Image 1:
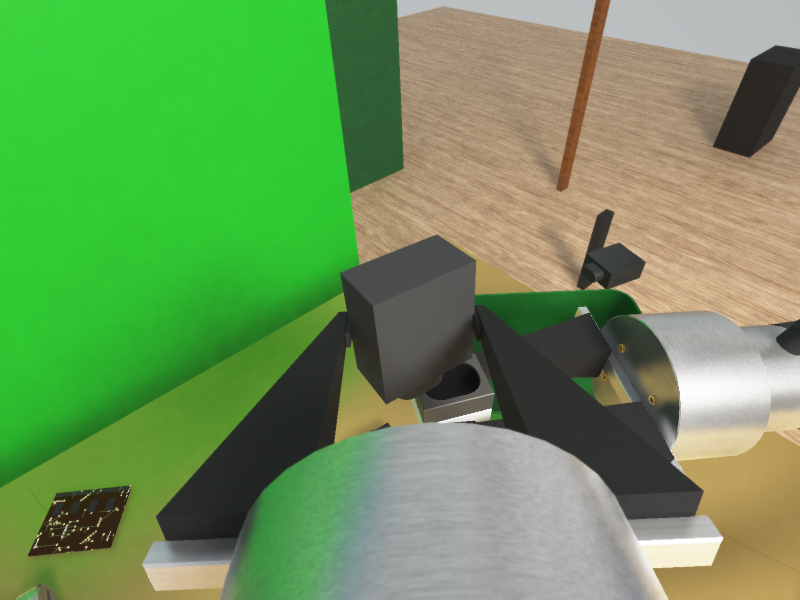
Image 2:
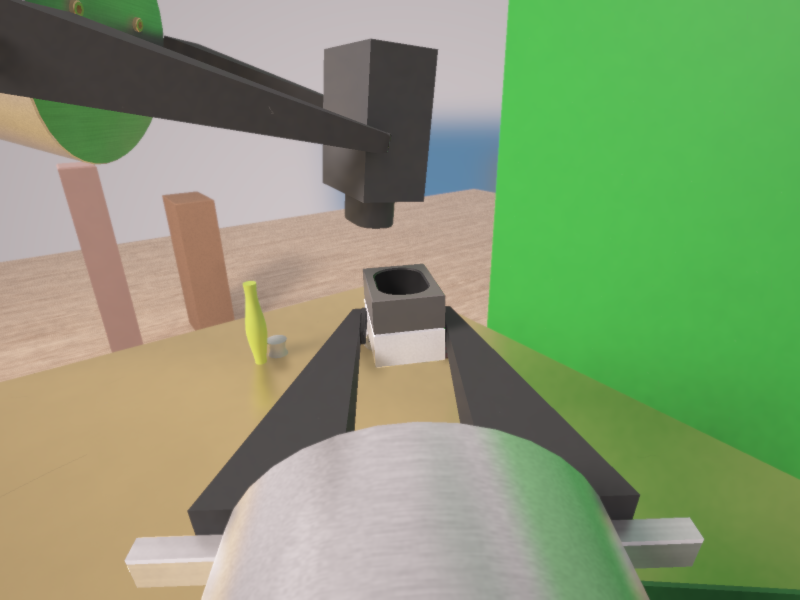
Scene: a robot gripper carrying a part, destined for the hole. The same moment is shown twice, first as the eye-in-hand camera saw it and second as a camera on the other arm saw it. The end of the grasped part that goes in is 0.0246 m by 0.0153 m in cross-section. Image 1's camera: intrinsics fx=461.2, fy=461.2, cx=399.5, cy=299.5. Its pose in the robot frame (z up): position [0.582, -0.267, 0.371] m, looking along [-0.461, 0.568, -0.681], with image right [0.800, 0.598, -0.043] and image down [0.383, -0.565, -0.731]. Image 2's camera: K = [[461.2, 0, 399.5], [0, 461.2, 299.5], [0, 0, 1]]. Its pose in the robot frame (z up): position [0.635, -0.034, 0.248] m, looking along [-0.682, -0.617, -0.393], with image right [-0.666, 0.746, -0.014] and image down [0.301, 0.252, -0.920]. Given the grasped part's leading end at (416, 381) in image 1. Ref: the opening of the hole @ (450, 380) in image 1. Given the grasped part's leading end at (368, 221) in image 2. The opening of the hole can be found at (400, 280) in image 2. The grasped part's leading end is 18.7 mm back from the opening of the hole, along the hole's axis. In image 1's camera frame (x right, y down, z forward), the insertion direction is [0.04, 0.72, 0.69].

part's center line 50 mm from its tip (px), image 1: (409, 292)
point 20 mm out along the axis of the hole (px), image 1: (452, 354)
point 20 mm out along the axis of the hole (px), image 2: (398, 229)
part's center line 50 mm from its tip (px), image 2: (375, 85)
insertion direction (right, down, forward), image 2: [0.03, 0.92, 0.40]
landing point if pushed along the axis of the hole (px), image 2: (370, 265)
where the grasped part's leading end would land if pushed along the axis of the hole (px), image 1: (416, 405)

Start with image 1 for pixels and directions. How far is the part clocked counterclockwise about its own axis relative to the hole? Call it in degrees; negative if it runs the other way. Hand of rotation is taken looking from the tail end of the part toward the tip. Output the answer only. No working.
18

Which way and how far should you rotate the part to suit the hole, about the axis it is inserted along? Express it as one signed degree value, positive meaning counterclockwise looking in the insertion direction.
-18°

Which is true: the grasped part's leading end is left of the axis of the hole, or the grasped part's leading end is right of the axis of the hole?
left

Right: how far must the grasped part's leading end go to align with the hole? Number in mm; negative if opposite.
16.0

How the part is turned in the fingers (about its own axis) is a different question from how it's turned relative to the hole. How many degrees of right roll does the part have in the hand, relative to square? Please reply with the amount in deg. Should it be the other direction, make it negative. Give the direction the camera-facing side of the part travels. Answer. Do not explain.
31

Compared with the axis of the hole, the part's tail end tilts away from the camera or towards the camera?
away

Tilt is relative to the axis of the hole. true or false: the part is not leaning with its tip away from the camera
true

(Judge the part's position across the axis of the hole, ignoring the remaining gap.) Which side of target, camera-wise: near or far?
Near.

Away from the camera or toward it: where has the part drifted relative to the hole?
Toward it

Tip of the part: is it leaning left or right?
Right.

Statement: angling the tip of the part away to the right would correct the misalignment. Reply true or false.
false

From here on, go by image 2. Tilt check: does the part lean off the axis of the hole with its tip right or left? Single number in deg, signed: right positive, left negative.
-6

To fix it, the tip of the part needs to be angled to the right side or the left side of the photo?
It needs to be angled to the right side.
